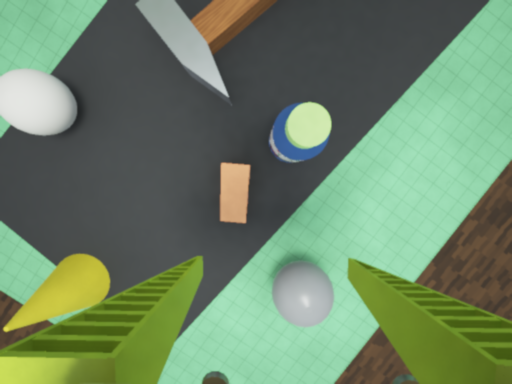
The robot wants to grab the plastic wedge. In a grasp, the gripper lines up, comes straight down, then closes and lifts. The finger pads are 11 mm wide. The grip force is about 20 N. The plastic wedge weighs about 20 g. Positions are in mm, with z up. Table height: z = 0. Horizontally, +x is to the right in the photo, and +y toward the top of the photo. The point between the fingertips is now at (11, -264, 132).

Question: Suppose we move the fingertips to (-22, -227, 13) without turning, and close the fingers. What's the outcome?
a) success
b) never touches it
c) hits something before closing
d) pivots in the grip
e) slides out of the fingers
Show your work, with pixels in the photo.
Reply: Open fingertips: (195, 182) and (271, 183)
Their height above the table: 13 mm
Way in: clear.
The fingers overlap it by 7 mm from their tips.
Width at the pads: 26 mm
Once gripped, the pads press on it head-on.
Weight: about 20 g
Center of mass: (235, 186), 4 mm horizontally from the middle of where it's gripped
The pads can hold that.
Answer: a

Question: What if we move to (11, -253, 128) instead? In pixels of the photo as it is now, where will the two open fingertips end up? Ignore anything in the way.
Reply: (204, 243) and (345, 246)

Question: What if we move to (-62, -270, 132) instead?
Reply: (64, 277) and (207, 279)
